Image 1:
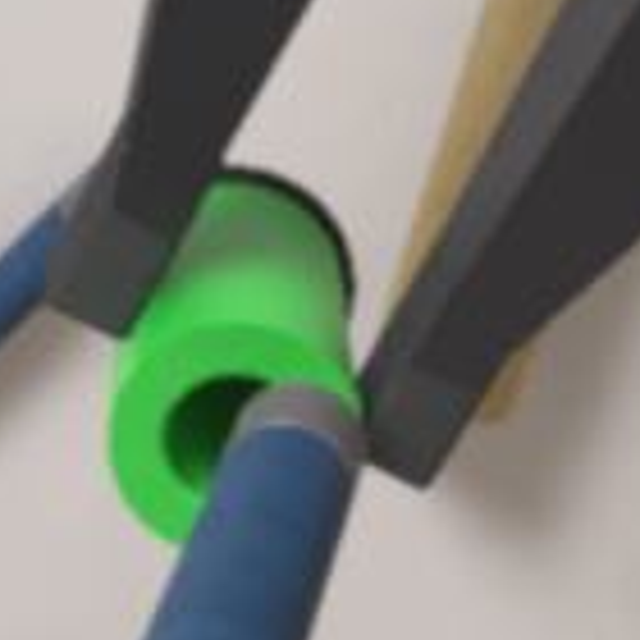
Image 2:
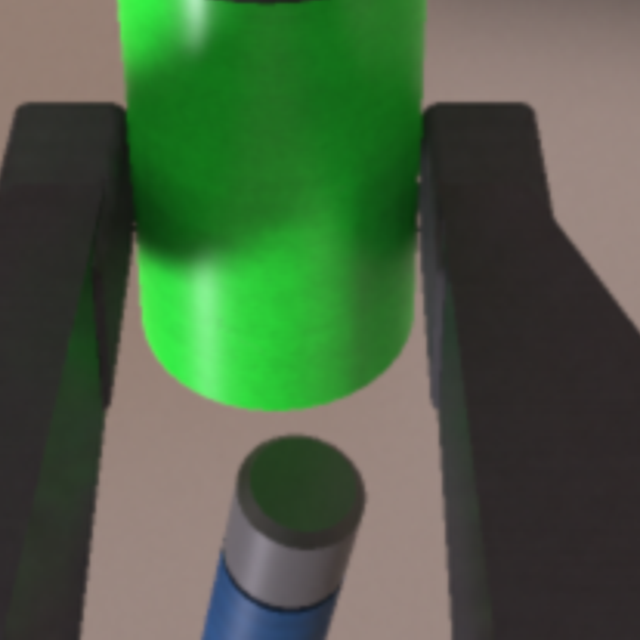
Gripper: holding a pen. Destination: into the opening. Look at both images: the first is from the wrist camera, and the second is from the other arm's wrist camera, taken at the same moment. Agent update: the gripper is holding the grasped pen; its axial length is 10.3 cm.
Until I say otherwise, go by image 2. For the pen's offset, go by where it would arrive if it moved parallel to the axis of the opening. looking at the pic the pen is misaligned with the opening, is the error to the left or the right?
to the right
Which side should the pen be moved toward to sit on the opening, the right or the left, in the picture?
left
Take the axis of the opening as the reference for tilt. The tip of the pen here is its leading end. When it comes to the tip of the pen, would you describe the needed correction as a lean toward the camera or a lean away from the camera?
Away
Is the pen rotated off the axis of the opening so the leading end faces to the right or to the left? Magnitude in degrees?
Right, 9°
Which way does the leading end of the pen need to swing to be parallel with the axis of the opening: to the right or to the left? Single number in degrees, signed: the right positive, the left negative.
-9
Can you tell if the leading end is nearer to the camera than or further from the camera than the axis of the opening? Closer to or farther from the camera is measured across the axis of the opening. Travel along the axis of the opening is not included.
Nearer
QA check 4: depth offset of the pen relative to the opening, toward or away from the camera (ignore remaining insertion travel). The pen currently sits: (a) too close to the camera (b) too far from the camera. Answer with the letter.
a
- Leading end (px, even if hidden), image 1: [302, 439]
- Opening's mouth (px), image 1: [234, 444]
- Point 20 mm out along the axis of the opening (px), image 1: [238, 541]
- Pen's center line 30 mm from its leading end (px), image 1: [243, 598]
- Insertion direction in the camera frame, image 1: [0.01, -0.47, 0.88]
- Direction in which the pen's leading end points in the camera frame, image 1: [0.19, -0.45, 0.87]
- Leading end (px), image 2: [303, 483]
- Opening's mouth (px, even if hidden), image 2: [278, 304]
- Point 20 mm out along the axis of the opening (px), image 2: [281, 468]
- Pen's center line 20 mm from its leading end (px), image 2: [268, 616]
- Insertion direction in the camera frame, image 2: [0.00, -0.84, -0.54]
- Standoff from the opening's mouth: 13 mm
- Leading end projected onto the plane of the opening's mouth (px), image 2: [302, 375]
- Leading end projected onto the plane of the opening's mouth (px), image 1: [297, 382]
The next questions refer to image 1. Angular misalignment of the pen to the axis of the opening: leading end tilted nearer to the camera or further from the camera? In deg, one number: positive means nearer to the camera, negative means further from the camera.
-1
